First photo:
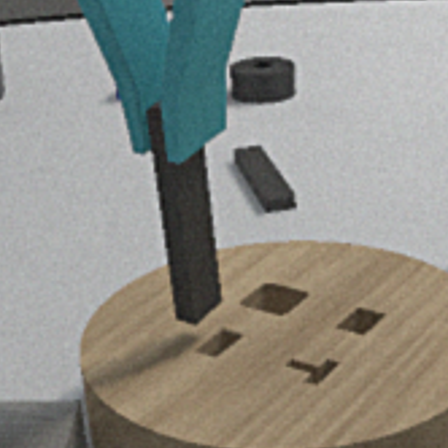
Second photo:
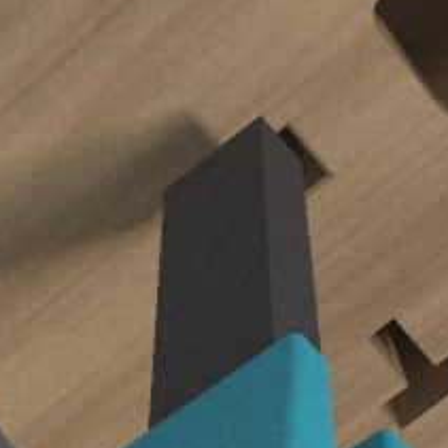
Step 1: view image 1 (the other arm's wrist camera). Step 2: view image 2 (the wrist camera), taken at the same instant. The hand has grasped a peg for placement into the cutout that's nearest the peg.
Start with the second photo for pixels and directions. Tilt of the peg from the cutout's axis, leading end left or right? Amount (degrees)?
Right, 5 deg

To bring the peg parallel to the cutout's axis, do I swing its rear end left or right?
Right

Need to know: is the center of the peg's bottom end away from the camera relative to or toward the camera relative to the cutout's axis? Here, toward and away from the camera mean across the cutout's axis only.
Toward

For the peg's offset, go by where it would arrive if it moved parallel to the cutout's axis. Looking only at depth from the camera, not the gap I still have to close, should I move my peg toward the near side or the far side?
Toward the far side.

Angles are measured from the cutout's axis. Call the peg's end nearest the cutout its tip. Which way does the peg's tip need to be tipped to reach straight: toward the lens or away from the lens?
Away from the lens, by 5°.

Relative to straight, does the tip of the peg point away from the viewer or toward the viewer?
toward

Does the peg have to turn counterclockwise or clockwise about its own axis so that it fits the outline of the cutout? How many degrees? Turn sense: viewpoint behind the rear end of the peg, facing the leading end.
0 deg
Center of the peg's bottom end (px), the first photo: (199, 312)
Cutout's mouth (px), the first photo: (218, 342)
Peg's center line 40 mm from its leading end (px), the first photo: (182, 180)
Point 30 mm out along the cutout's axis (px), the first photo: (210, 239)
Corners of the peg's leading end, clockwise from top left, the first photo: (180, 321), (203, 300), (219, 304), (195, 326)
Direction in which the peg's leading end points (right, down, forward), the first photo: [0.08, 0.82, 0.57]
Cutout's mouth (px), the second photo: (259, 190)
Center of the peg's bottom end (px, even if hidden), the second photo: (232, 172)
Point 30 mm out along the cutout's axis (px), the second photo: (287, 309)
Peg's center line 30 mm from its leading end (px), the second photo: (235, 328)
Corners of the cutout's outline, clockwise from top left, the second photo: (190, 205), (286, 126), (328, 175), (233, 252)
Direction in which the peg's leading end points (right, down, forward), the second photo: [0.00, -0.59, 0.81]
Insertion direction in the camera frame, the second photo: [-0.06, -0.50, 0.86]
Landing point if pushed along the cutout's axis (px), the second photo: (227, 148)
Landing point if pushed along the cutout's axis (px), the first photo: (201, 336)

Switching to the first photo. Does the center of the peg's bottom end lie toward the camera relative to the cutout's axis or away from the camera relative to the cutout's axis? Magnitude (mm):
Away, 4 mm

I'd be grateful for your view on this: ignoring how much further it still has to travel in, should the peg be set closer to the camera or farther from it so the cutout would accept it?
closer

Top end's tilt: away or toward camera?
toward

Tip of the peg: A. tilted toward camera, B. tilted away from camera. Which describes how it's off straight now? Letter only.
B
